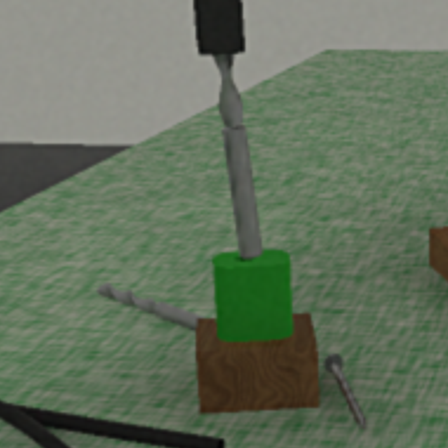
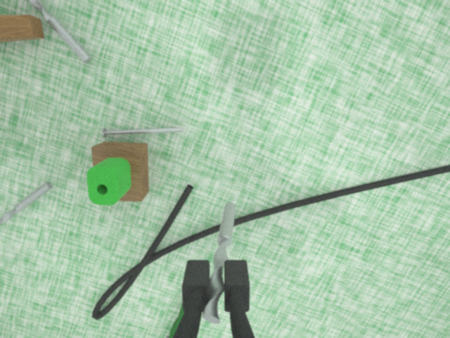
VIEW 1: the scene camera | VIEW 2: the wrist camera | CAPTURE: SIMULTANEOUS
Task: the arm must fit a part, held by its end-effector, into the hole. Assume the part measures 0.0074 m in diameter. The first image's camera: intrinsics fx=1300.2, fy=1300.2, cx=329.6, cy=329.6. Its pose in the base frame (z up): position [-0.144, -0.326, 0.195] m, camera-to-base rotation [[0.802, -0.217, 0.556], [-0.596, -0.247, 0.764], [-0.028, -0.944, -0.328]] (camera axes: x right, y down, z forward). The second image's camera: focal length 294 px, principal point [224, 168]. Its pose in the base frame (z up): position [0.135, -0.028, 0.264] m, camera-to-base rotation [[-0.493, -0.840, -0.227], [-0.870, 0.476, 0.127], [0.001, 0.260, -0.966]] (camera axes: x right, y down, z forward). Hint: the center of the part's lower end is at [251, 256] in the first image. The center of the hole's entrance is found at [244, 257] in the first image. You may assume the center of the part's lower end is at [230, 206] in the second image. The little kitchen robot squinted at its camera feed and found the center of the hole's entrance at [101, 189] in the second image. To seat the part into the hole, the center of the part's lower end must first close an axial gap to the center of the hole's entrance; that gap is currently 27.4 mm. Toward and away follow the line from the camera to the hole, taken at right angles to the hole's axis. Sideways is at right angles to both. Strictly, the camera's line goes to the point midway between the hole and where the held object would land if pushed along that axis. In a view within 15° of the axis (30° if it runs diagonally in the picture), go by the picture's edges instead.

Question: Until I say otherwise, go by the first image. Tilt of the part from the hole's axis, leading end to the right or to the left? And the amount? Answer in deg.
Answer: right, 5.0°

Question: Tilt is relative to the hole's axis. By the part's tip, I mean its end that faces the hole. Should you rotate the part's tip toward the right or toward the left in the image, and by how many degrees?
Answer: Toward the left, 5.0°

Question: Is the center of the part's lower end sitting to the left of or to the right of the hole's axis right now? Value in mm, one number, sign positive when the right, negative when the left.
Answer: +2.4

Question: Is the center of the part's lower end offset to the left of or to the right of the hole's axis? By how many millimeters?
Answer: right, 2.4 mm

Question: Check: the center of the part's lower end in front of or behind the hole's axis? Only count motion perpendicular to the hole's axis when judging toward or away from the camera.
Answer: in front

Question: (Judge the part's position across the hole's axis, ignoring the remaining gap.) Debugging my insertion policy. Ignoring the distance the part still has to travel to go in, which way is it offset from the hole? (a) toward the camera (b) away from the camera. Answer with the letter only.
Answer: a

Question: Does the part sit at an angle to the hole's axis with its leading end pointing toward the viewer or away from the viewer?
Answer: toward
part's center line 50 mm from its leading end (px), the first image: [229, 95]
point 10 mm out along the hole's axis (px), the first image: [243, 233]
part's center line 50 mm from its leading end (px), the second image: [222, 252]
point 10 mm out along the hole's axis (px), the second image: [96, 194]
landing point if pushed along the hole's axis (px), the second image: [229, 192]
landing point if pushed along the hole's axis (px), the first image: [255, 338]

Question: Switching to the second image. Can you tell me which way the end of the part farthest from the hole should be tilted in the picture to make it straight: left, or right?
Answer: Right

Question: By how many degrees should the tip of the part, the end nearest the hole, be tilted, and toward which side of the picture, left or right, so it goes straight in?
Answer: 2.3° to the left
